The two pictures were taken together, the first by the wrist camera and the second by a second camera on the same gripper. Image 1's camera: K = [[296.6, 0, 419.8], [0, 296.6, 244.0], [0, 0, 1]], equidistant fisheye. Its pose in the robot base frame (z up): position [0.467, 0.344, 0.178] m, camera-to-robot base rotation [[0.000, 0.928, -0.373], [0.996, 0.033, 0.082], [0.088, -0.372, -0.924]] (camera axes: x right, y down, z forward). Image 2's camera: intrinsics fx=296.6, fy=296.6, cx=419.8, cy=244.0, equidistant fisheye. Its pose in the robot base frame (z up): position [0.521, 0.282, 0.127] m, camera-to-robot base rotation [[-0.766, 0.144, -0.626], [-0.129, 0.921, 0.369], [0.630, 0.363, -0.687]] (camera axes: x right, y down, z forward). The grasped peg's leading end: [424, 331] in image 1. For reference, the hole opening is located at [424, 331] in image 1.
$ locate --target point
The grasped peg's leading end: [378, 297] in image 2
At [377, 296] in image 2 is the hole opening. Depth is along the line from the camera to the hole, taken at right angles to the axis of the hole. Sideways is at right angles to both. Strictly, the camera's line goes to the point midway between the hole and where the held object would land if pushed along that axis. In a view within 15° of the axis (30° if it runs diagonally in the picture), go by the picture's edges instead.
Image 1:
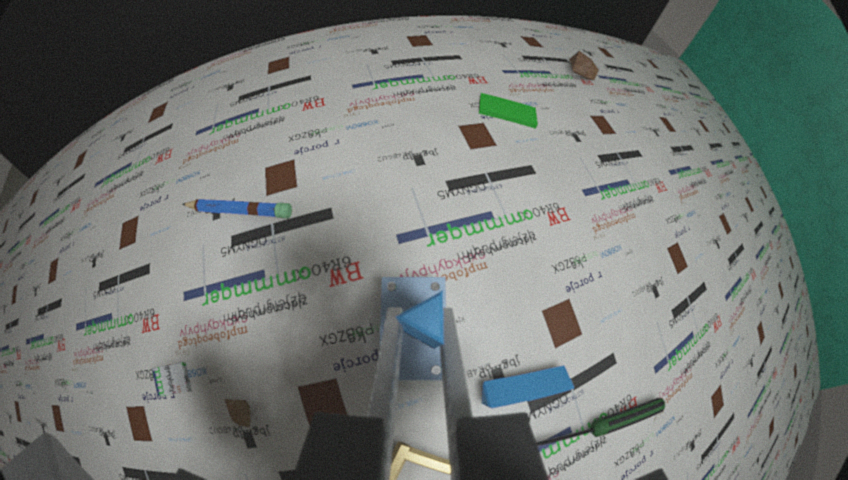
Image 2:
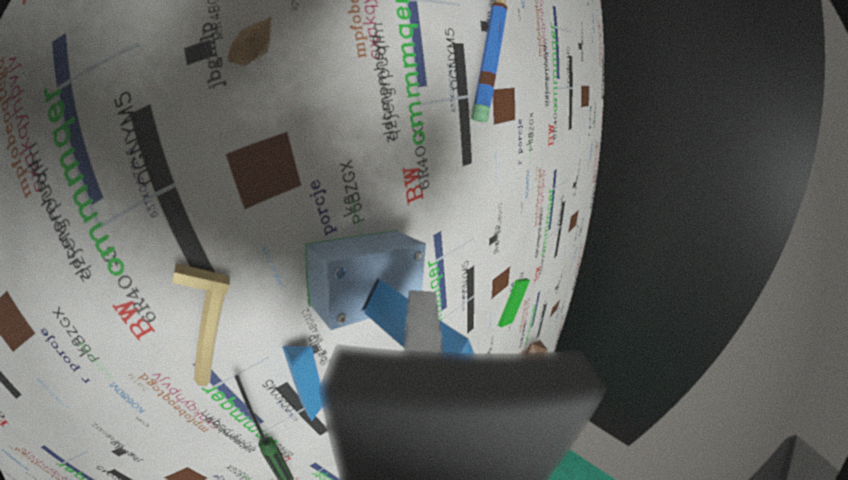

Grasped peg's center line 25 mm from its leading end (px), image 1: [425, 326]
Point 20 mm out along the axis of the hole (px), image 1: [424, 327]
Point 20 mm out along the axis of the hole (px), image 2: [402, 315]
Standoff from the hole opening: 1.1 mm
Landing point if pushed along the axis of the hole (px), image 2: [377, 296]
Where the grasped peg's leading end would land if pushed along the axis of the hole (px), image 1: [424, 331]

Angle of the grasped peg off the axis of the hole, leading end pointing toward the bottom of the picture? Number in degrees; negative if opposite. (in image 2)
0

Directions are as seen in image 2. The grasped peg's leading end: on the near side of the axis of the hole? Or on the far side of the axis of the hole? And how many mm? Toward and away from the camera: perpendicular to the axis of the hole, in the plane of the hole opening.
0.0 mm
